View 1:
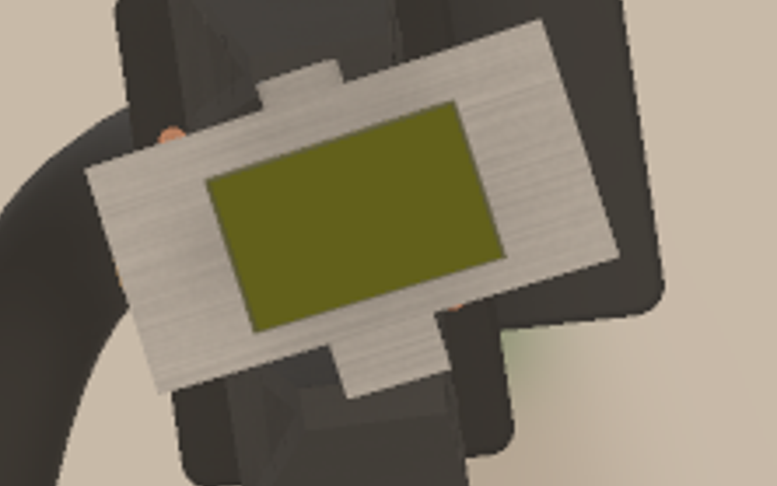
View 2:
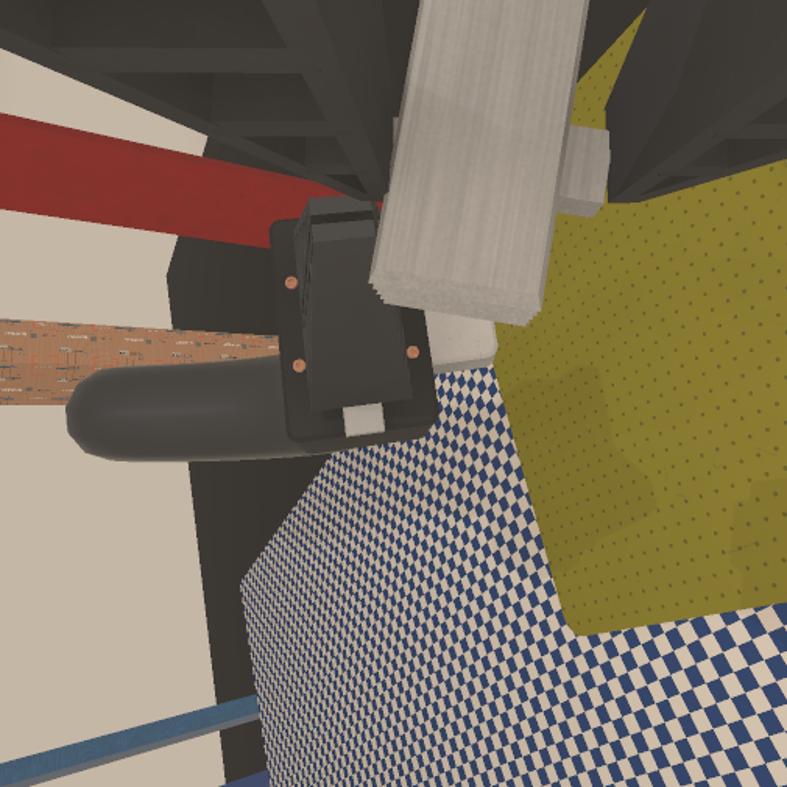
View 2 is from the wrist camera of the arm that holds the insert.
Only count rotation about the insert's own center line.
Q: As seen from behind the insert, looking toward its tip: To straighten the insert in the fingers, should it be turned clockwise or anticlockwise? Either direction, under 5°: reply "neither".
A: anticlockwise

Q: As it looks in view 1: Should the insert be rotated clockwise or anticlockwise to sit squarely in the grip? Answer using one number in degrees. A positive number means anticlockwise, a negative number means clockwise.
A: -9

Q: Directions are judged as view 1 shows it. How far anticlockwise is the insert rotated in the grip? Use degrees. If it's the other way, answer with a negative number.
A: +9

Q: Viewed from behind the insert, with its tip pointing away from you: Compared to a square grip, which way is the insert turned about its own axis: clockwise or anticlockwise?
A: clockwise
